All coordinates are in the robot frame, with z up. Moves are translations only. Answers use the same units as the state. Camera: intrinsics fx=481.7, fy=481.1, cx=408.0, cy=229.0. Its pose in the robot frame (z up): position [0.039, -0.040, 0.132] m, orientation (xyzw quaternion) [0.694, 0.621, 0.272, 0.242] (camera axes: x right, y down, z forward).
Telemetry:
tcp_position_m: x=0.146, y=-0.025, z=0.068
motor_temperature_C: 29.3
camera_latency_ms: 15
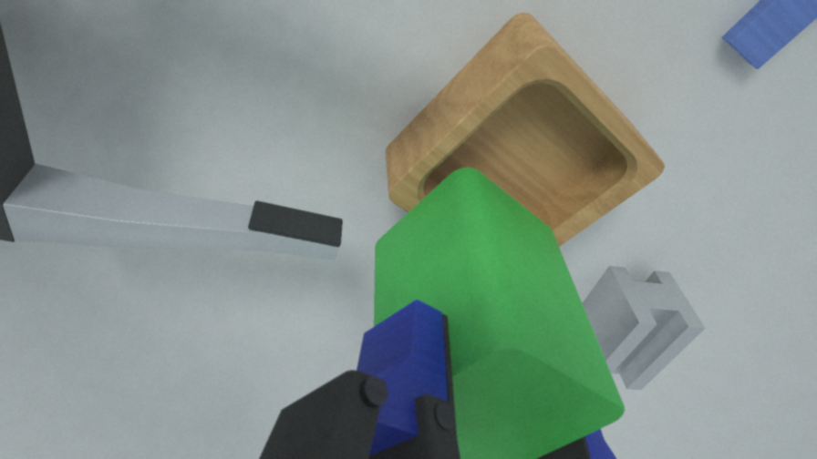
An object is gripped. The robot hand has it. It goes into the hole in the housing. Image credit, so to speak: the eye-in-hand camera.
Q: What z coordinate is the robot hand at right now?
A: 0.068
